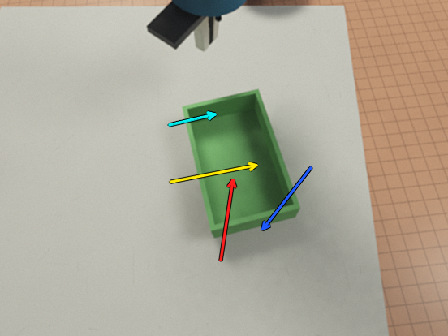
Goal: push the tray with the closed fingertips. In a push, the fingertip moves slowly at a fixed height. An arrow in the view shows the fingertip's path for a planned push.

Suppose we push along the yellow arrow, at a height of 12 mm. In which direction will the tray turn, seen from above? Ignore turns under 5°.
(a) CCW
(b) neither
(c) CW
a
